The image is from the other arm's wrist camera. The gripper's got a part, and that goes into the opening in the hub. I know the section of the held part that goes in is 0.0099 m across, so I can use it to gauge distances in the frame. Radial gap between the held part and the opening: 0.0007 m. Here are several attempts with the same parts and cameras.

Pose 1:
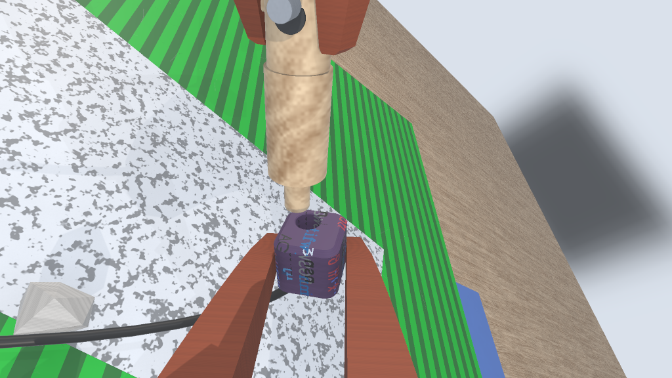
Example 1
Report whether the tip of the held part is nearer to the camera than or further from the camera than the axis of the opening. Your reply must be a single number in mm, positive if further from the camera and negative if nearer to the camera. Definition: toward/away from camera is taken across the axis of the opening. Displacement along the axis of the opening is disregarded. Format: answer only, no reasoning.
-10.8

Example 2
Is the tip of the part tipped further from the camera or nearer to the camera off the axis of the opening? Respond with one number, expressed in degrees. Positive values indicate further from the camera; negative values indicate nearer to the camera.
1.8
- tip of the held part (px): (297, 205)
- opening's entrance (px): (308, 221)
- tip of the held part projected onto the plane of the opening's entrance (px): (298, 237)

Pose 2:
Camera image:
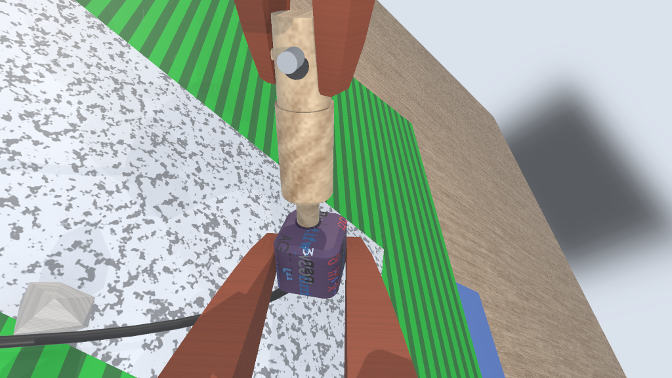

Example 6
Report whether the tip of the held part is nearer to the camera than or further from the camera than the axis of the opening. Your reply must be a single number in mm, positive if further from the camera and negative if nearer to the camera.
0.0

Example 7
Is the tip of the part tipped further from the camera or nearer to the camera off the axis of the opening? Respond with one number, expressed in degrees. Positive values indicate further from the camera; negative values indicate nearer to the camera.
0.0
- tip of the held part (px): (308, 220)
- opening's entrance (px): (308, 221)
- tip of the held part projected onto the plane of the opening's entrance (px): (308, 221)

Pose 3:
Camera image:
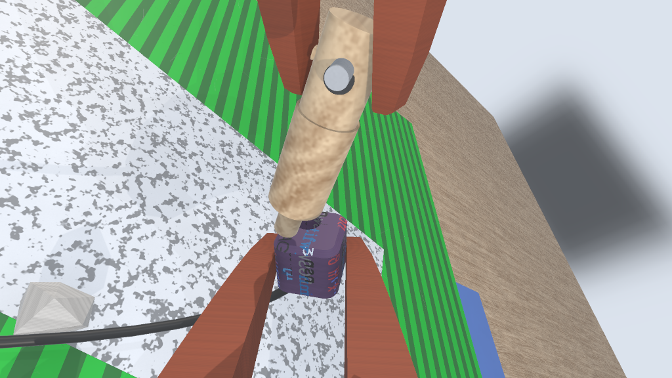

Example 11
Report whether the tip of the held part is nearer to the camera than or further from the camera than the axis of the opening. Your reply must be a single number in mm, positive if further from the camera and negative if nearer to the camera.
-11.0

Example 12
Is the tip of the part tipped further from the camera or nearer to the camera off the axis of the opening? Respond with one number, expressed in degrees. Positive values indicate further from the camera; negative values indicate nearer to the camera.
7.2
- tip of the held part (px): (285, 228)
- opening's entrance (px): (308, 221)
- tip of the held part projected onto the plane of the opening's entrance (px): (286, 238)

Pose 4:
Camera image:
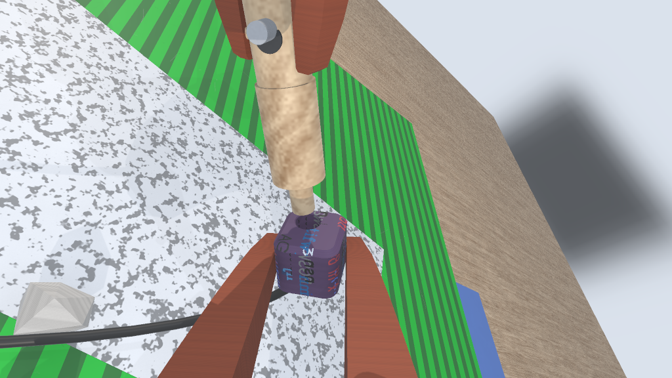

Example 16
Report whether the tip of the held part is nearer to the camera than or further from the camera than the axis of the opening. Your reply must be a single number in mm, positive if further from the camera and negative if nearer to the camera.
-2.2

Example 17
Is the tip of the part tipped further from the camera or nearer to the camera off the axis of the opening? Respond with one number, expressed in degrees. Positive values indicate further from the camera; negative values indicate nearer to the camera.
-3.3
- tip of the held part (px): (303, 209)
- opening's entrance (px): (308, 221)
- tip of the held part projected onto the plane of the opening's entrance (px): (304, 224)

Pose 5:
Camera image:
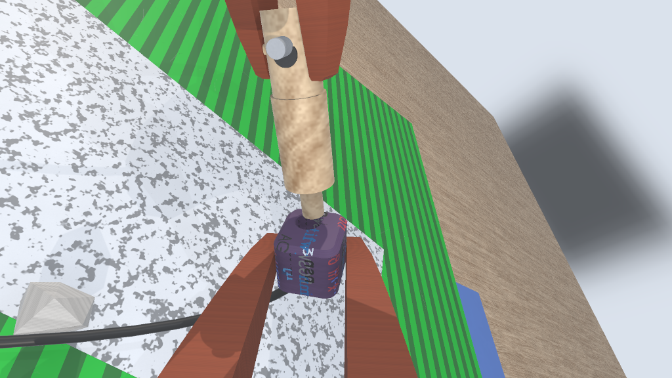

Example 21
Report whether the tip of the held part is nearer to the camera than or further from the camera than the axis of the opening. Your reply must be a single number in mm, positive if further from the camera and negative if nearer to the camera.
3.6

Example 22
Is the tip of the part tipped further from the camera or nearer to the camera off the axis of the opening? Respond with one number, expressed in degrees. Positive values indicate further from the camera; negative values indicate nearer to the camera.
-6.0
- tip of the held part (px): (313, 213)
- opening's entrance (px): (308, 221)
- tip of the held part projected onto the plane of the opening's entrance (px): (313, 216)

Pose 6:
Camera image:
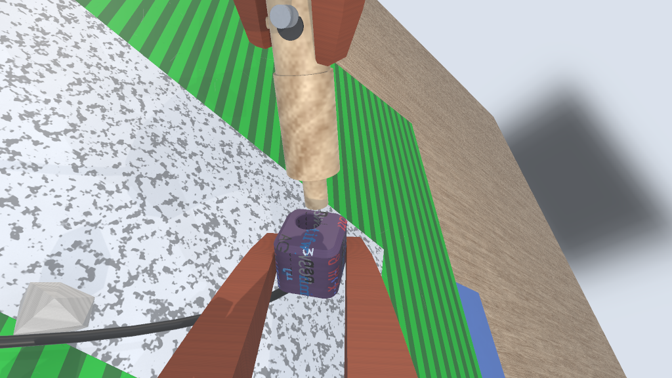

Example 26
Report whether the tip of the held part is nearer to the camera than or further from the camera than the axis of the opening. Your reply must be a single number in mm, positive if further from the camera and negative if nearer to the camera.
-3.0

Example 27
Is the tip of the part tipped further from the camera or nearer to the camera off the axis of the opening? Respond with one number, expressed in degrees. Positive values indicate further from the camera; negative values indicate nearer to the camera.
-7.2
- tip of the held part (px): (316, 204)
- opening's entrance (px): (308, 221)
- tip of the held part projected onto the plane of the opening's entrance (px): (317, 224)

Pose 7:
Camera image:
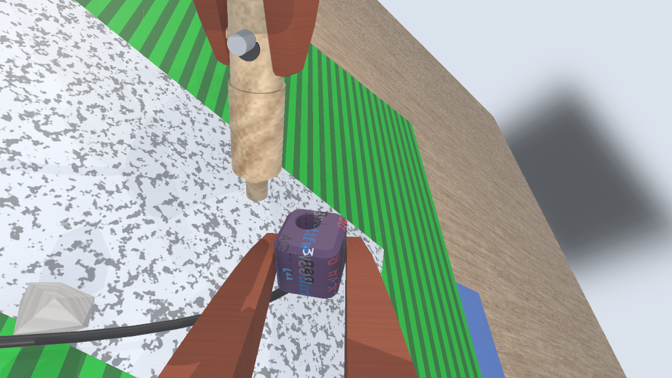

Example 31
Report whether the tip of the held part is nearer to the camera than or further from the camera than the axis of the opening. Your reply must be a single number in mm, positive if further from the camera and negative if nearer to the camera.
17.4

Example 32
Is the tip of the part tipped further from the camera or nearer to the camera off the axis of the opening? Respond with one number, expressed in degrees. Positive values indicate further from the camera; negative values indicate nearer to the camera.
4.7
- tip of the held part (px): (257, 195)
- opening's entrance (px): (308, 221)
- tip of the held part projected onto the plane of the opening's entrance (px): (258, 202)

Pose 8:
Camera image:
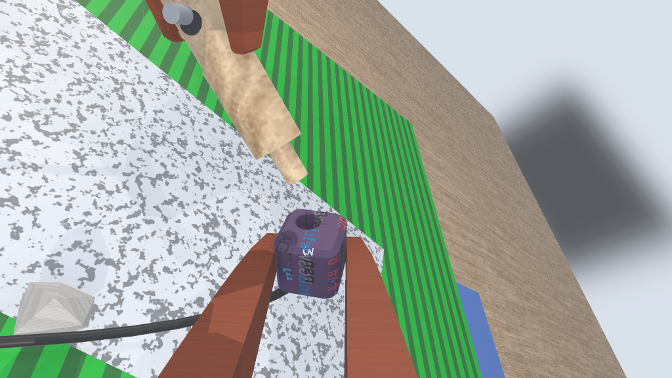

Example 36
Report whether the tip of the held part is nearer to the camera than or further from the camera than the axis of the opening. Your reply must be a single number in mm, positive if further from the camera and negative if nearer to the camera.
3.3

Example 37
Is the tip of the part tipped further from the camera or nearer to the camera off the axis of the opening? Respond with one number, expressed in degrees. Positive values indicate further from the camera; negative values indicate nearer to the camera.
-20.6
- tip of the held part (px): (298, 179)
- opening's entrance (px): (308, 221)
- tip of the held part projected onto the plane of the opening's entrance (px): (299, 216)
